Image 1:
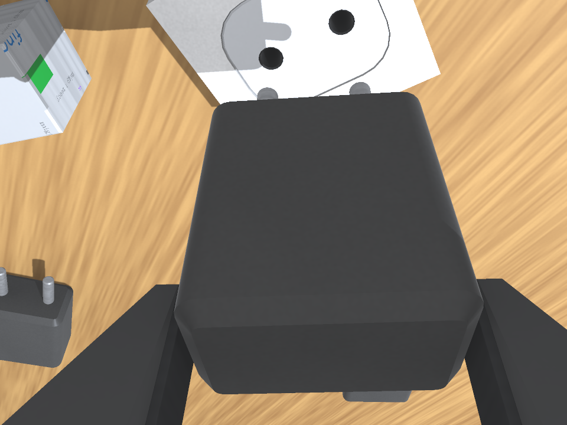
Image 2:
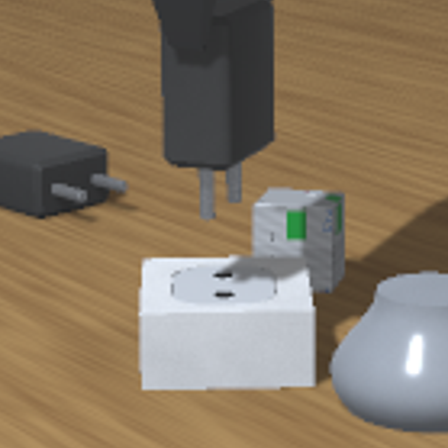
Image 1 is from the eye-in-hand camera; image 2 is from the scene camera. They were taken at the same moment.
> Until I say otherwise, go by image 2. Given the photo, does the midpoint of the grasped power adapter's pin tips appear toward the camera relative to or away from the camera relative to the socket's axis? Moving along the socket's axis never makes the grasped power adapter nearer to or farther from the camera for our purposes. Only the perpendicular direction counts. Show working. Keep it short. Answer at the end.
Image 2: leading end at (221, 210), socket at (223, 284)
Image 1: leading end at (313, 92), socket at (305, 41)
Let g be the gap along the axis, d the offset away from image 2's camera, and s the offset to the right in image 2
s ≈ -0.4 mm
In image 2 it looks 21.5 mm out along the axis: 0.95 g + 0.3 d = 21.5
In image 1 it looks 1.2 mm across the axis (right is positive): -0.91 d - 0.41 s = 1.2
Solving: g = 23.0 mm, d = -1.1 mm
Answer: toward
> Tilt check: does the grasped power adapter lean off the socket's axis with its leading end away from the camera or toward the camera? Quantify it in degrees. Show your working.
If it were straight, the grasped power adapter would be seen about 74° from end-on
It's seen about 75° from end-on
Its back end leans 75 - 74 = 1° away from the camera, so its leading end points toward the camera
Answer: 1° toward
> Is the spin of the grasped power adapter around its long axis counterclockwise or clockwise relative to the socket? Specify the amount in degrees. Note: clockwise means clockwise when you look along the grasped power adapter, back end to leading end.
25° clockwise
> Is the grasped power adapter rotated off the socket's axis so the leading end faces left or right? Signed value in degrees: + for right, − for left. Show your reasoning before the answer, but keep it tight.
Leading end at (221, 210)
50 mm back along its center line: (218, 40)
If it were straight, that would be at (217, 40)
The difference has a component of 0.0 px right
At about 3.53 px/mm, that's 0.0 / 3.53 = 0.0 mm
Its back end leans asin(0.0 / 50) = 0° that way
Answer: 0
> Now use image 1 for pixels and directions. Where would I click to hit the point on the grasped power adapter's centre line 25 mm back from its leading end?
(317, 172)
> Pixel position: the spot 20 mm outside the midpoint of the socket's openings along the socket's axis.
(307, 85)
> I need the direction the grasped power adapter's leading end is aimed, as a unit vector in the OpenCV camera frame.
[0.01, -0.72, 0.70]
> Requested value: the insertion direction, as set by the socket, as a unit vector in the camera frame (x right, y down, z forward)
[0.01, -0.72, 0.70]
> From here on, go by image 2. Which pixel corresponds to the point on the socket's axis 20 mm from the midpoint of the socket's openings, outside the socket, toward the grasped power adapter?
(222, 218)
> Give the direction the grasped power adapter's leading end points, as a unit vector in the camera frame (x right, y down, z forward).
[0.02, 0.96, 0.26]
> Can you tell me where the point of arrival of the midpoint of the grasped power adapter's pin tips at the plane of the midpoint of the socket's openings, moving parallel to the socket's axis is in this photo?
(222, 285)
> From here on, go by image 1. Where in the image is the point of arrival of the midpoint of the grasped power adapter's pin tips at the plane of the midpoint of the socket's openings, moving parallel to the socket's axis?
(310, 40)
